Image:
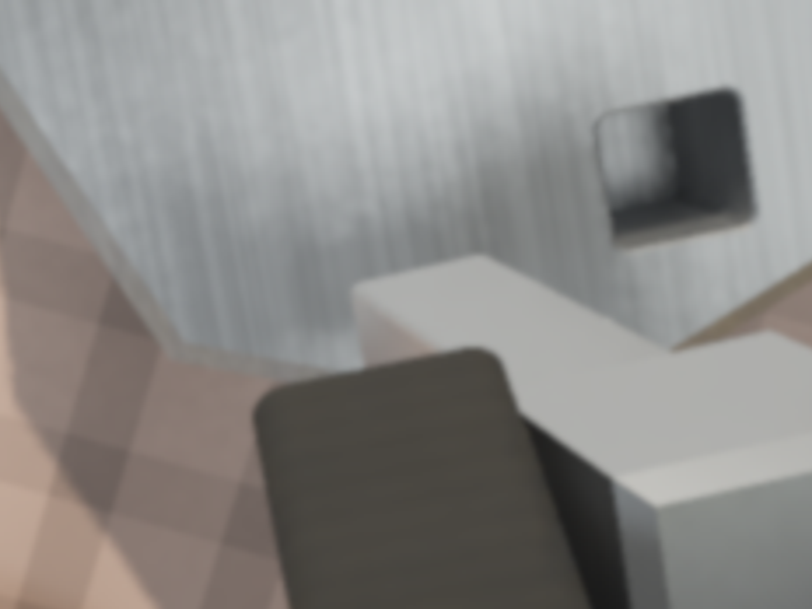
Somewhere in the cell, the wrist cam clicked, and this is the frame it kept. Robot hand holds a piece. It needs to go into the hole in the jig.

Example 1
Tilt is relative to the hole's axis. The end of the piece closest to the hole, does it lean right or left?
It leans left.

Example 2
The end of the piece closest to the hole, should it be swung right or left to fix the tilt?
It should be swung right.

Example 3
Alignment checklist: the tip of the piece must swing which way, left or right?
right

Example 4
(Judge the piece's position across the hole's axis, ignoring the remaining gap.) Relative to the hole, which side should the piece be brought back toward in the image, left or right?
Right

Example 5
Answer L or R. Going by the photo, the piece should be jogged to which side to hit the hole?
R

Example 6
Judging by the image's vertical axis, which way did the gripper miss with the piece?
Down

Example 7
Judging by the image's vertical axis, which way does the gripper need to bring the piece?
Up

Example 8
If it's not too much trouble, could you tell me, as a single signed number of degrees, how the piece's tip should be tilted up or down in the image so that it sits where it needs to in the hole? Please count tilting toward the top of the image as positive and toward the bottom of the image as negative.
-2°

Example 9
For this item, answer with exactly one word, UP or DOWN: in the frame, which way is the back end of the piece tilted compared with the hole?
DOWN
